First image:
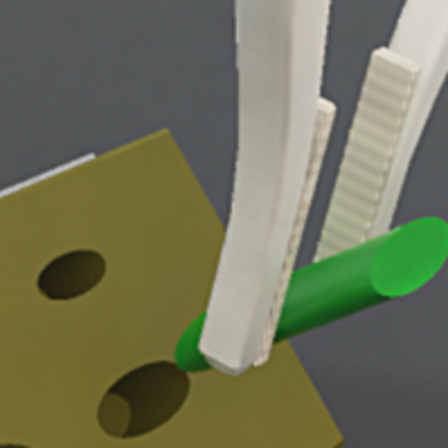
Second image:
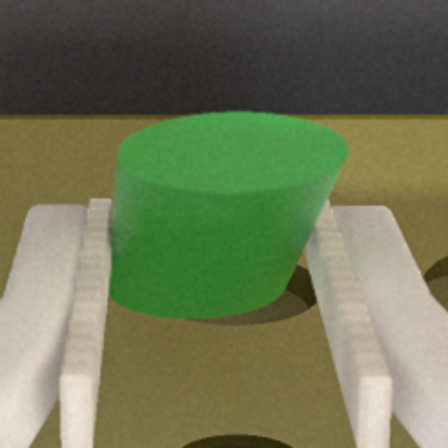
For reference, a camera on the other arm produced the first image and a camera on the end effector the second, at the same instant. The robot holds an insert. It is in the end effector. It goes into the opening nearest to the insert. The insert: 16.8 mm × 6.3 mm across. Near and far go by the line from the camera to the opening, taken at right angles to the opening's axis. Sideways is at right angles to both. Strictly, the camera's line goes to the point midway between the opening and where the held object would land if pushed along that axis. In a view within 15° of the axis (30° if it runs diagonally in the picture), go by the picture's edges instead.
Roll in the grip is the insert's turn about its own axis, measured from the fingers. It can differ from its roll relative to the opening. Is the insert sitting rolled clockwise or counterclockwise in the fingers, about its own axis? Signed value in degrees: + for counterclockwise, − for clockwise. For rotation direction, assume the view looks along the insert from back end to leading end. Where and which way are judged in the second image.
+3.5

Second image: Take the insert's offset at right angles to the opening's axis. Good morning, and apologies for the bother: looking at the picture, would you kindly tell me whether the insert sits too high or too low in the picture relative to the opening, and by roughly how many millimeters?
Too low, by 2 mm

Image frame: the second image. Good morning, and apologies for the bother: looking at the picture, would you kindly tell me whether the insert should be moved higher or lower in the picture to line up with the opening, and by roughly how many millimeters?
Higher, by 2 mm

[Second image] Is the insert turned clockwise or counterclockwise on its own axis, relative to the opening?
Counterclockwise

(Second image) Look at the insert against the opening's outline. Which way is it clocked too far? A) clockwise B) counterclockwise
B

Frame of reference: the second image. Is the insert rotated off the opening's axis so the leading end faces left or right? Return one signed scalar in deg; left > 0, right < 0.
+3.9

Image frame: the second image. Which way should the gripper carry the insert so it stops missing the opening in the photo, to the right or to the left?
It should carry it to the right.

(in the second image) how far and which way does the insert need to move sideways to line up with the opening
4 mm right

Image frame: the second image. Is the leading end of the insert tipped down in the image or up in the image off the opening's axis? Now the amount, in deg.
4.2 degrees down

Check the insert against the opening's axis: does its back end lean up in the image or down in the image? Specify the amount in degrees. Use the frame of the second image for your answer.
4.2 degrees up
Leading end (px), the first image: [218, 334]
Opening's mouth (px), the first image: [145, 398]
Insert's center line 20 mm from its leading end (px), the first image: [342, 284]
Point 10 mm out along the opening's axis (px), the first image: [201, 369]
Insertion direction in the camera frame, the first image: [-0.73, 0.30, 0.61]
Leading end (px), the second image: [196, 285]
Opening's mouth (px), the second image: [233, 288]
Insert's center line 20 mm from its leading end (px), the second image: [219, 205]
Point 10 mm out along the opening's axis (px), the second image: [238, 263]
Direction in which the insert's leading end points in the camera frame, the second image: [-0.05, 0.50, 0.86]
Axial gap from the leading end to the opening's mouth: 11 mm
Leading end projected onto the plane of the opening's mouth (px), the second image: [194, 313]
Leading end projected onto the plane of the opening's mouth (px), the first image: [153, 368]

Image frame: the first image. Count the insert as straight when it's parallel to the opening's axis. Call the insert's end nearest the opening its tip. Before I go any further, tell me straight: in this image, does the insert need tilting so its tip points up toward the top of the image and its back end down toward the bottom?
No

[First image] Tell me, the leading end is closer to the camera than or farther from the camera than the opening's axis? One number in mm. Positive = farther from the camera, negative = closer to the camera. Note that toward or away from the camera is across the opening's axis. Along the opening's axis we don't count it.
+4

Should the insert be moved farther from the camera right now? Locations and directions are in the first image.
No
